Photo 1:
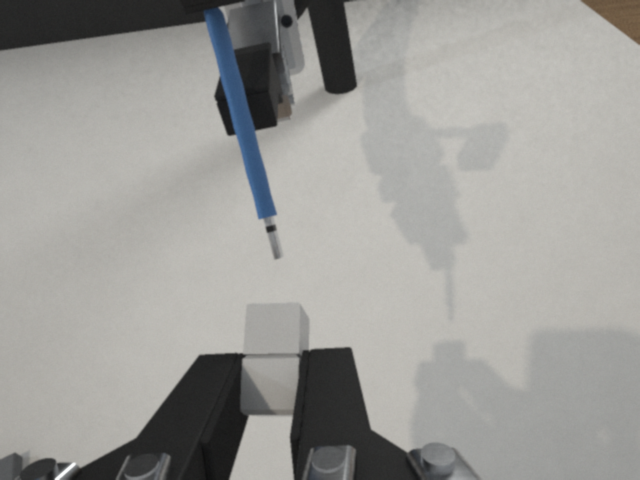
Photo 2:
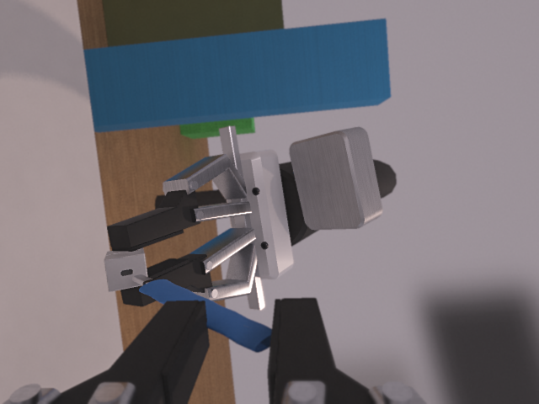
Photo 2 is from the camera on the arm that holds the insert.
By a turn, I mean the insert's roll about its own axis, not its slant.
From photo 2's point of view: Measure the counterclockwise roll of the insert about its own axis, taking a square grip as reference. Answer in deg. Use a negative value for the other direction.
-12
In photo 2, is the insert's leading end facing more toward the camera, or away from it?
away
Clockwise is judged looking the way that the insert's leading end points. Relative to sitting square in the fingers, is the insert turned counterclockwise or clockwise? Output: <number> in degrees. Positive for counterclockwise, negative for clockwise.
-12
